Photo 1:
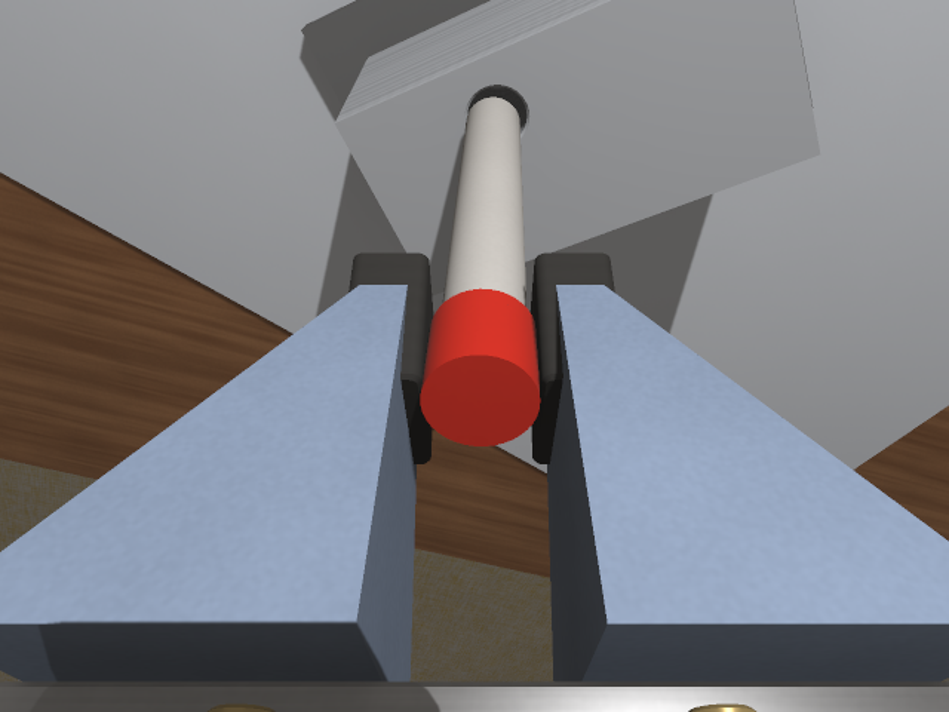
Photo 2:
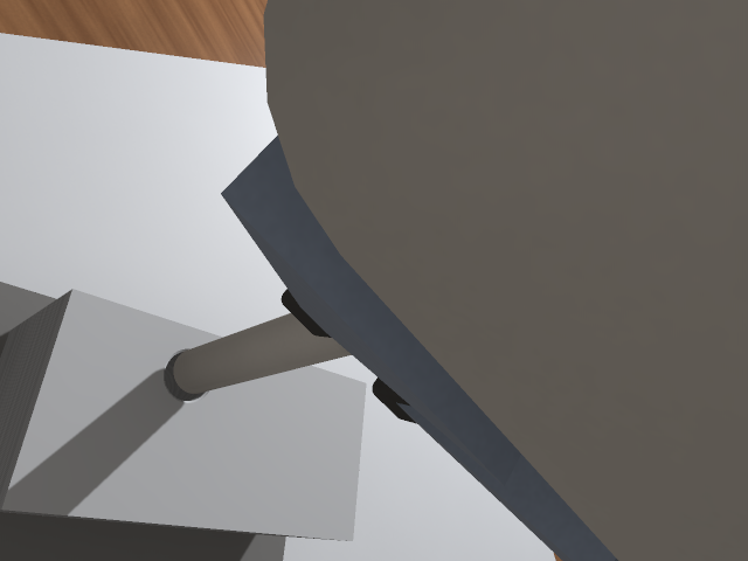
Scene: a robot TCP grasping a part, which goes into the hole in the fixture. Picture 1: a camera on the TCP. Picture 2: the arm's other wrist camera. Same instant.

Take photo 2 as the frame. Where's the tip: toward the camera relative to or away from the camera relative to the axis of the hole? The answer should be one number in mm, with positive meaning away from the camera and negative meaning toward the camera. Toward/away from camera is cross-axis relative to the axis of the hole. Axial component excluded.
-0.5
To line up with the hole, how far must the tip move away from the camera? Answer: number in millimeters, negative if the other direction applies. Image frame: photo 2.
0.5
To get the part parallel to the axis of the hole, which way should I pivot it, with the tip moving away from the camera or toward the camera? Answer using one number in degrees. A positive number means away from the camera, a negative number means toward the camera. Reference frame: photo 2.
0
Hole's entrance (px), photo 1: [497, 117]
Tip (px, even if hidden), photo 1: [493, 122]
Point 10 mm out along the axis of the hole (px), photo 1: [496, 135]
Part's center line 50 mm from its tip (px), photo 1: [487, 239]
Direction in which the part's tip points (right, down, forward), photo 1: [0.03, -0.59, 0.80]
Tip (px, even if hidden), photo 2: [192, 371]
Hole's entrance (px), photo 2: [189, 375]
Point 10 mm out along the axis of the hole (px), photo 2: [209, 369]
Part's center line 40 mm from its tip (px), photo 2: [290, 342]
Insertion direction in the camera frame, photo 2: [-0.70, 0.25, 0.66]
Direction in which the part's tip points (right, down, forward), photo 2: [-0.70, 0.26, 0.67]
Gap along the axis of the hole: 3.0 mm
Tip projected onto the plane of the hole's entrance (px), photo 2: [186, 373]
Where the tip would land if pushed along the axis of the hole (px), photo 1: [493, 117]
